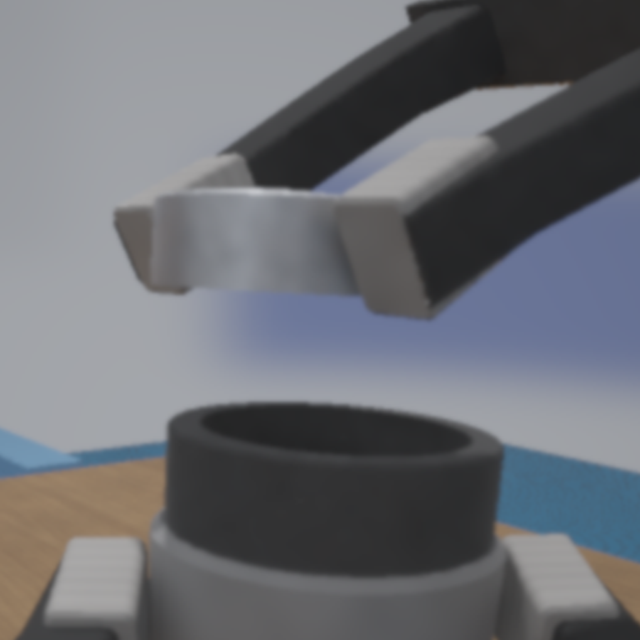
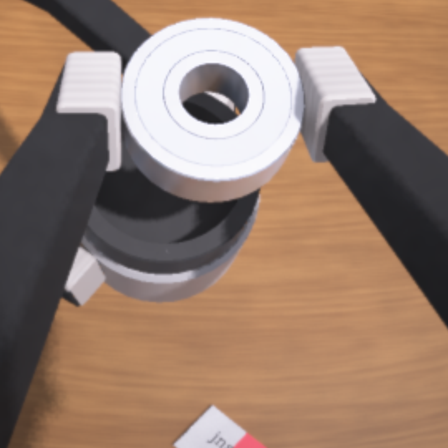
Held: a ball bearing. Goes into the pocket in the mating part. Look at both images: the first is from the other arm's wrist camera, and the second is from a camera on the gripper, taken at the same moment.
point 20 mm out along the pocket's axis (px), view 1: (347, 246)
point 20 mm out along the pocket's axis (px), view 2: (168, 121)
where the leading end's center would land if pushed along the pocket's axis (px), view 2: (201, 154)
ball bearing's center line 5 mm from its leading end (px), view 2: (211, 107)
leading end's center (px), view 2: (208, 120)
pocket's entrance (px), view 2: (164, 167)
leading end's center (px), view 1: (283, 289)
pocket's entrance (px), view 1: (336, 427)
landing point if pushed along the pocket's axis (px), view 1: (276, 418)

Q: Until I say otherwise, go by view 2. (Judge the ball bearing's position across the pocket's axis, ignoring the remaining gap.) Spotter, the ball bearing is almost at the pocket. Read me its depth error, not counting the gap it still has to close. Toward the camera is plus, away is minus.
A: -4 mm

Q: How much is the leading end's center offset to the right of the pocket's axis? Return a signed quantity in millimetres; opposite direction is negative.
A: 7

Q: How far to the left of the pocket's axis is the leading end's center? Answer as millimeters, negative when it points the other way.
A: -7
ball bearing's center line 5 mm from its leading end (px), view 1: (285, 245)
